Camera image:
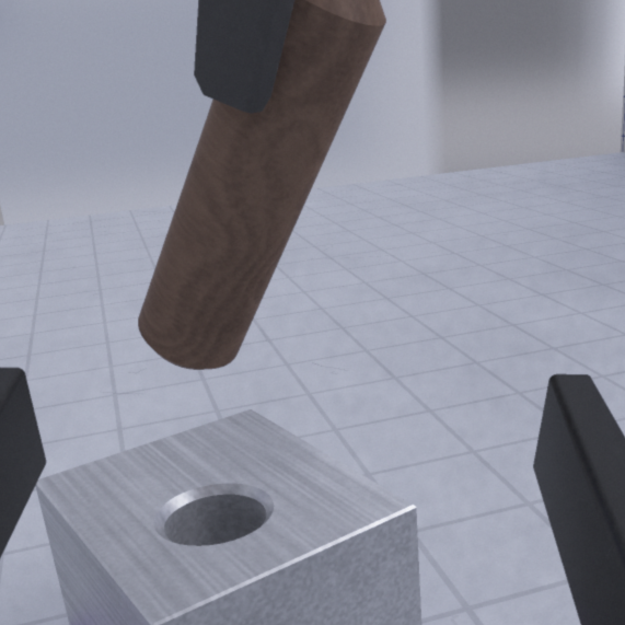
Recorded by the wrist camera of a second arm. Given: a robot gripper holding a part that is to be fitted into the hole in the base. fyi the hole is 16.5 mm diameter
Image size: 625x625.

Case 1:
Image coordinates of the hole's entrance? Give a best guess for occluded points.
[214, 512]
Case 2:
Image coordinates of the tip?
[185, 343]
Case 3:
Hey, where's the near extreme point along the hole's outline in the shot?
[218, 539]
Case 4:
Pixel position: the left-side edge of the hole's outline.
[162, 521]
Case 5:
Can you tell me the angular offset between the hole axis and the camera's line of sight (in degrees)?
60 degrees
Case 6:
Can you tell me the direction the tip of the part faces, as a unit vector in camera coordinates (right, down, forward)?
[-0.41, 0.71, 0.57]
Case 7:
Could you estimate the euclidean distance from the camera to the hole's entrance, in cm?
13.6 cm
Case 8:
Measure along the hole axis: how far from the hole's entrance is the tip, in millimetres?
29 mm
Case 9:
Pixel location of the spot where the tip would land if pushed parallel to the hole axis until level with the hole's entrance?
[212, 517]
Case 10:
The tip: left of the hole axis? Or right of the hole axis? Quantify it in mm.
0 mm
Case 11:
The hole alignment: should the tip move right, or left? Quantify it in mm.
0 mm
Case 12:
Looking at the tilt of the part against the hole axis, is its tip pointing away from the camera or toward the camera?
away
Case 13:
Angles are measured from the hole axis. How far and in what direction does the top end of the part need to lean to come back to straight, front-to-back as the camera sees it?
23° away from the camera
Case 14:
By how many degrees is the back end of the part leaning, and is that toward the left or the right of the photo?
23°, toward the right.
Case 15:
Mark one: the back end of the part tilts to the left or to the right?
right
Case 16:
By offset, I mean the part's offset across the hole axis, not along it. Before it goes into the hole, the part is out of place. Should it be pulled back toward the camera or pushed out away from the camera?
Pushed out
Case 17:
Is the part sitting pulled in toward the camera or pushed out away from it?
Pulled in toward the camera, 1 mm.
